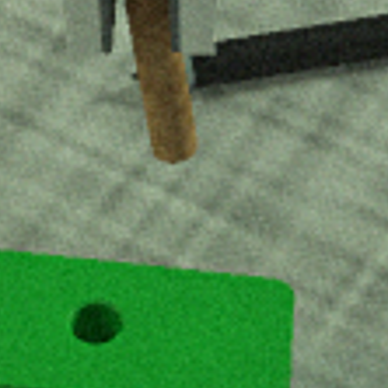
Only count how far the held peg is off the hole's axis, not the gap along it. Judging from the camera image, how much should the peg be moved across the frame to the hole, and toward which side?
13.6 mm toward the left
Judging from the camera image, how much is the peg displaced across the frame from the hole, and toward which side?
13.6 mm toward the right
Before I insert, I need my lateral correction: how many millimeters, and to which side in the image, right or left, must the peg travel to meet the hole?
13.6 mm, left
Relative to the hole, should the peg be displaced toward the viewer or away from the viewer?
Toward the viewer
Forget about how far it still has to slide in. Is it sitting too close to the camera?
No
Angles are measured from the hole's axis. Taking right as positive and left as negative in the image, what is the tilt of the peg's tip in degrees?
7.1°
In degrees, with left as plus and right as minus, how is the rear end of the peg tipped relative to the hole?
+7.1°
